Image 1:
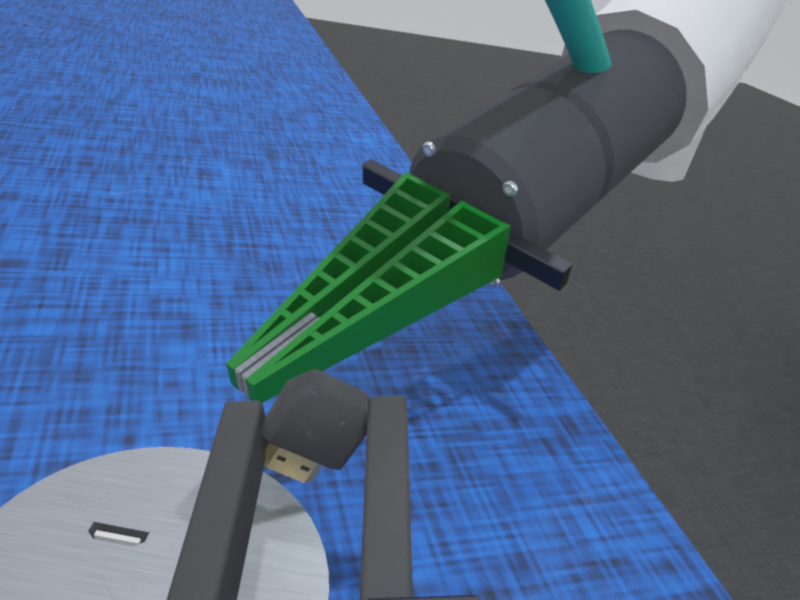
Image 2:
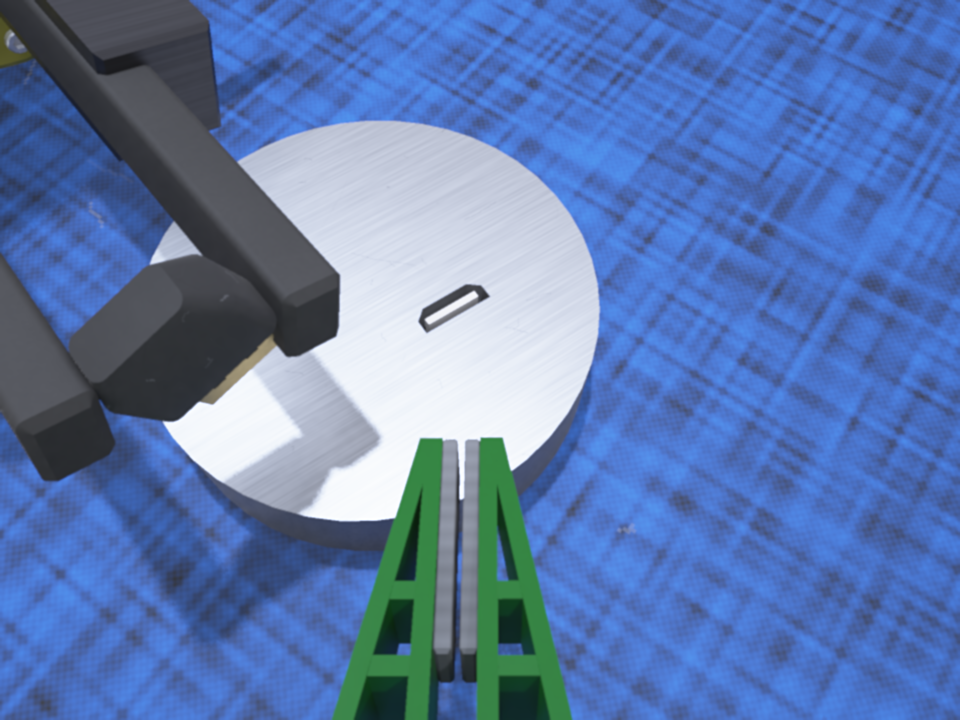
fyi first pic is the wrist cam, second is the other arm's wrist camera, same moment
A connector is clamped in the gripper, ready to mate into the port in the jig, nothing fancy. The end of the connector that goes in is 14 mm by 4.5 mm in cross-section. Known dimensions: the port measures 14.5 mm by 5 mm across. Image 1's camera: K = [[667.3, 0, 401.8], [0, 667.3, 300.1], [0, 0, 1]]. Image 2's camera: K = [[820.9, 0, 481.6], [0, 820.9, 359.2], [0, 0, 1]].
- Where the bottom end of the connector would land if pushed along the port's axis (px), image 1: (275, 546)
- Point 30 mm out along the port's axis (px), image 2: (448, 209)
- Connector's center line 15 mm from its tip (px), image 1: (315, 425)
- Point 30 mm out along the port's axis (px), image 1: (113, 448)
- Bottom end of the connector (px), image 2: (240, 361)
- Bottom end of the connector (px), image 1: (286, 469)
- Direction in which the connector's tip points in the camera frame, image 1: [-0.52, 0.77, 0.38]
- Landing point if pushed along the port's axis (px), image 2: (280, 433)
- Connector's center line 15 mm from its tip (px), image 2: (182, 342)
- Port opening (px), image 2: (451, 305)
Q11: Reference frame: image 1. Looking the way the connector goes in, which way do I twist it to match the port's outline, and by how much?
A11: Clockwise, 5°
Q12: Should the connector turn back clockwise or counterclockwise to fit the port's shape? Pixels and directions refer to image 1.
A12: clockwise
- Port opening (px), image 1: (117, 534)
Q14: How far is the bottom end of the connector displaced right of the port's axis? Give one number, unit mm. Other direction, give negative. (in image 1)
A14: 38.9
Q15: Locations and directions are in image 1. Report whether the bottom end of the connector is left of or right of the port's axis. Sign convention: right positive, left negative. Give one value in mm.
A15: 38.9
